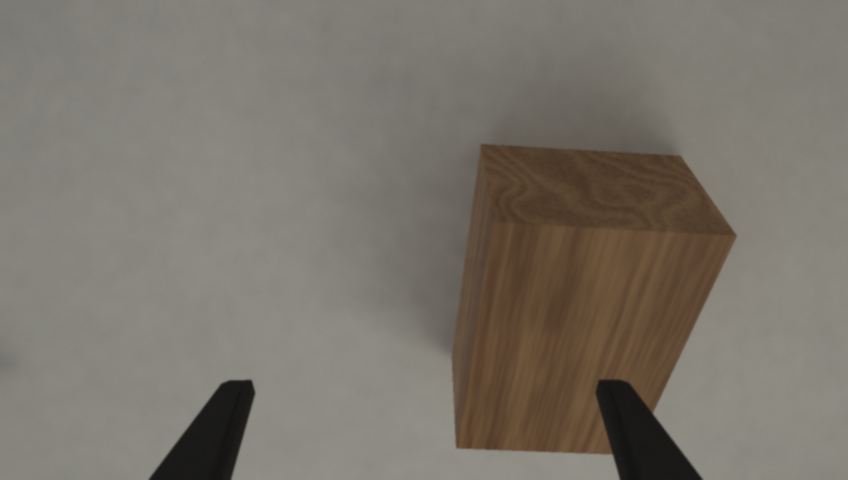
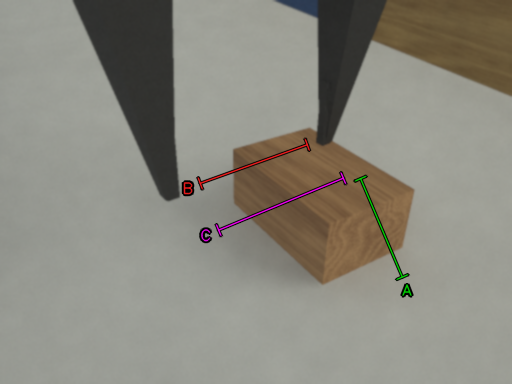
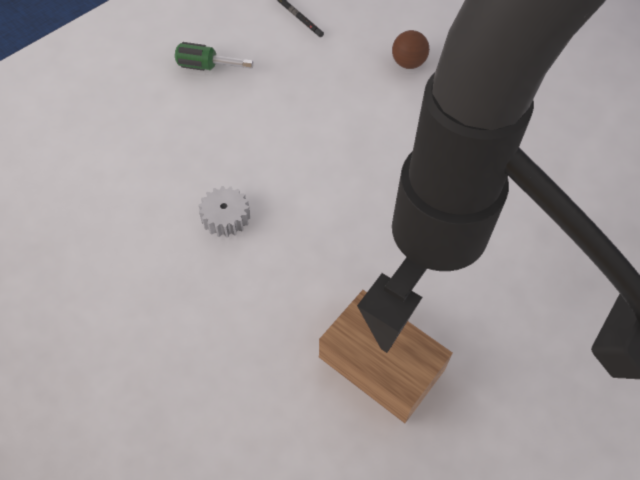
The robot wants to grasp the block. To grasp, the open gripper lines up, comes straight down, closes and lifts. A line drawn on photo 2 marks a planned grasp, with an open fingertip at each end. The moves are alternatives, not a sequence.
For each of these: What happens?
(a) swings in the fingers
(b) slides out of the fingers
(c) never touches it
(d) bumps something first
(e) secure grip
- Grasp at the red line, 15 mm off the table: c
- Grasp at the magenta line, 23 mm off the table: d
